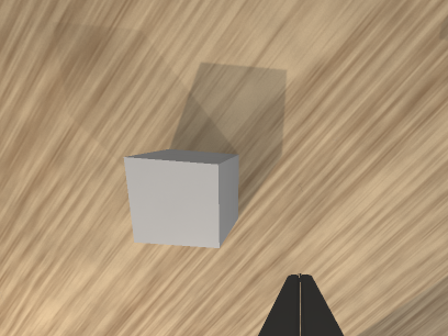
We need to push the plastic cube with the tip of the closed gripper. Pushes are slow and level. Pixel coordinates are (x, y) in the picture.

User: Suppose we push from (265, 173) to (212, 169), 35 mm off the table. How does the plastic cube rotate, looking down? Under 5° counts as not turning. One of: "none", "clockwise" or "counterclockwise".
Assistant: counterclockwise
